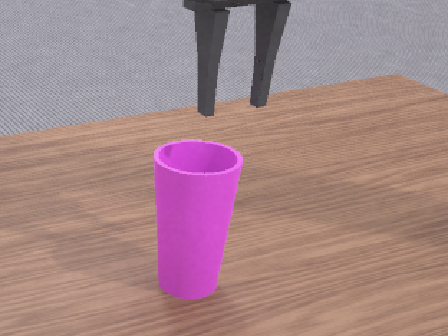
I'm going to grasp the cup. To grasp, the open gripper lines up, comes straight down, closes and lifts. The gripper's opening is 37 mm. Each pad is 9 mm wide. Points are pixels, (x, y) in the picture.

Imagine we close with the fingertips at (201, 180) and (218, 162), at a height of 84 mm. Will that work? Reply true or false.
true
